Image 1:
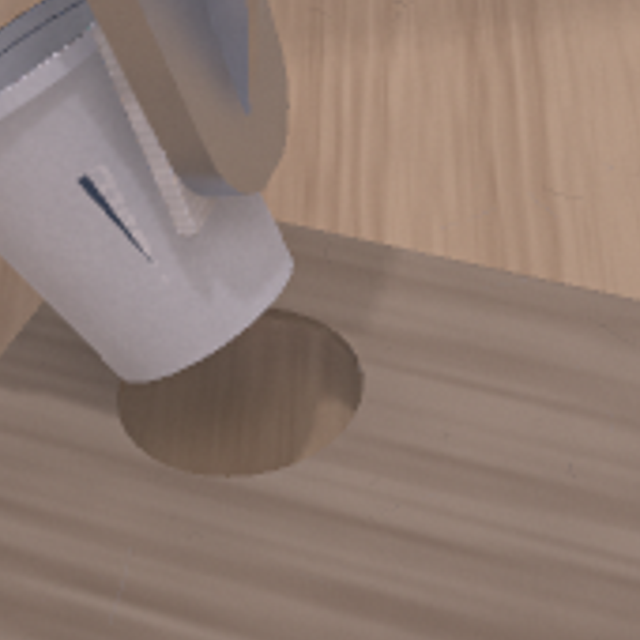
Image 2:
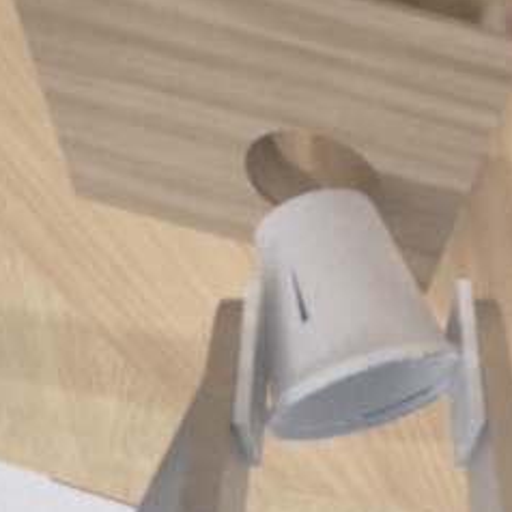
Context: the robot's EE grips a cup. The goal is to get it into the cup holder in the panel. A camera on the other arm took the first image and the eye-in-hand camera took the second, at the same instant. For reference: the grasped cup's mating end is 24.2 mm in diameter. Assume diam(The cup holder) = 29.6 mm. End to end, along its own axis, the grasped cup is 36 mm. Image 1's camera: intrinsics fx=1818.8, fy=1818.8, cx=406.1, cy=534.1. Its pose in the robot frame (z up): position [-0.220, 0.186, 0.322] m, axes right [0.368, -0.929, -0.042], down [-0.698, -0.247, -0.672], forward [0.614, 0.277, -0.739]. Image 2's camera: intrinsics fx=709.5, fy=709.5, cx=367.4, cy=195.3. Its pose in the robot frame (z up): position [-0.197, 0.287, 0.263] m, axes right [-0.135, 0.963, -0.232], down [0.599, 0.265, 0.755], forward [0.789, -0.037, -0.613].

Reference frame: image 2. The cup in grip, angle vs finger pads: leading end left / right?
Left

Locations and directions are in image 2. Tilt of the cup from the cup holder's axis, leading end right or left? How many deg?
Left, 31.5 degrees

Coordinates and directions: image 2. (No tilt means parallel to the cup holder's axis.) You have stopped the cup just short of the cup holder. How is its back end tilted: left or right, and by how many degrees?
Right, 31.5°
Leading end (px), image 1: [205, 315]
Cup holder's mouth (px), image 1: [240, 388]
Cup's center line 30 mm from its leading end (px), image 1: [50, 98]
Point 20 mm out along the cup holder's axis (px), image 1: [220, 257]
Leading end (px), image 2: [314, 225]
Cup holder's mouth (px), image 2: [313, 181]
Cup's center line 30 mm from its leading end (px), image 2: [359, 366]
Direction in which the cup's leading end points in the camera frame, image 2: [-0.30, -0.80, 0.51]
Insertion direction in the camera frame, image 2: [0.23, -0.76, 0.61]
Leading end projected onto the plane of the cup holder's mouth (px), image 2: [328, 186]
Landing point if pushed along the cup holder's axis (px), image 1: [215, 380]
